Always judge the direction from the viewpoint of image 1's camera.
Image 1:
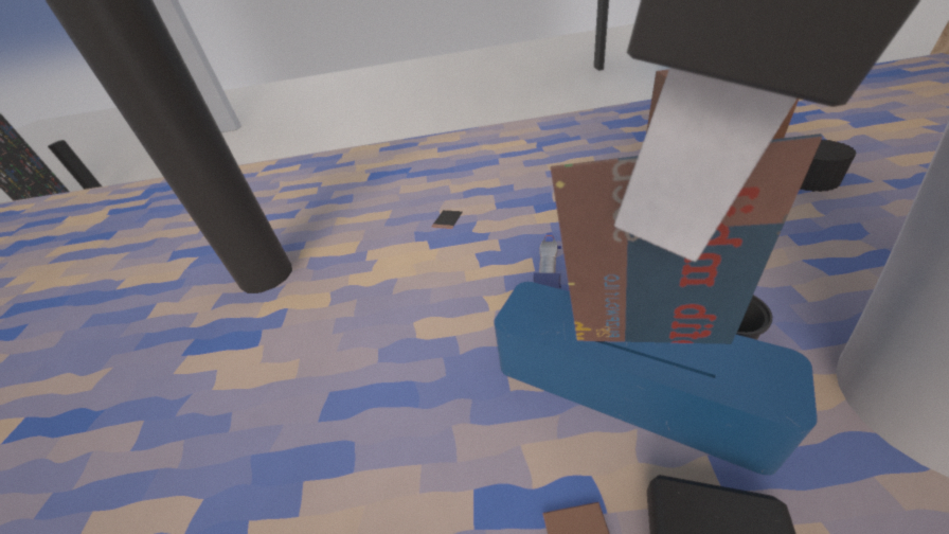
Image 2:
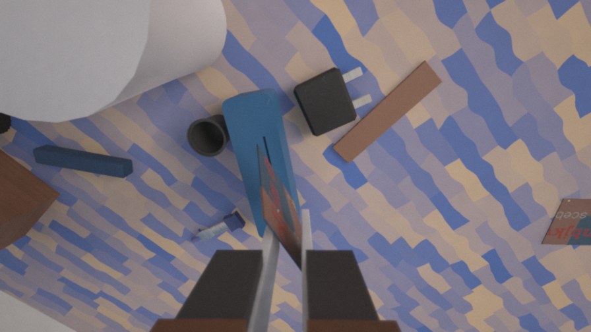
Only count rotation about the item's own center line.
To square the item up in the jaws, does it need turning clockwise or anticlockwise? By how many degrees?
Clockwise, 26°
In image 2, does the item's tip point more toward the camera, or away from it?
Away
